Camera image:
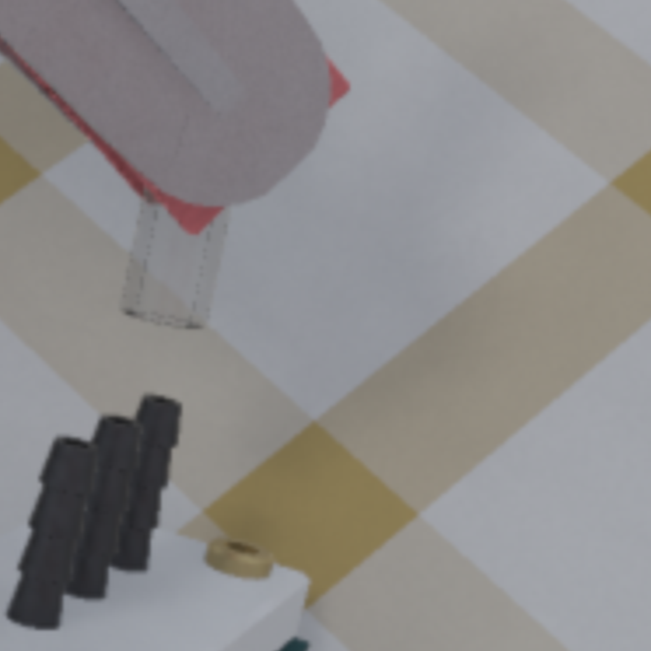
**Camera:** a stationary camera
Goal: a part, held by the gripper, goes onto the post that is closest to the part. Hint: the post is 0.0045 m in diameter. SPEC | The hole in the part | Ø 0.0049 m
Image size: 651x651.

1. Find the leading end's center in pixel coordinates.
(162, 319)

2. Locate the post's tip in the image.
(162, 400)

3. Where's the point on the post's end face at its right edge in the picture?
(182, 405)

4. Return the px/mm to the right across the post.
11.7

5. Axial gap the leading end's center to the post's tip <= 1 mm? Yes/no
No

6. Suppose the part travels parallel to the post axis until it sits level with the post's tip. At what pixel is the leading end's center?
(143, 397)

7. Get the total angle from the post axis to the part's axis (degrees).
5
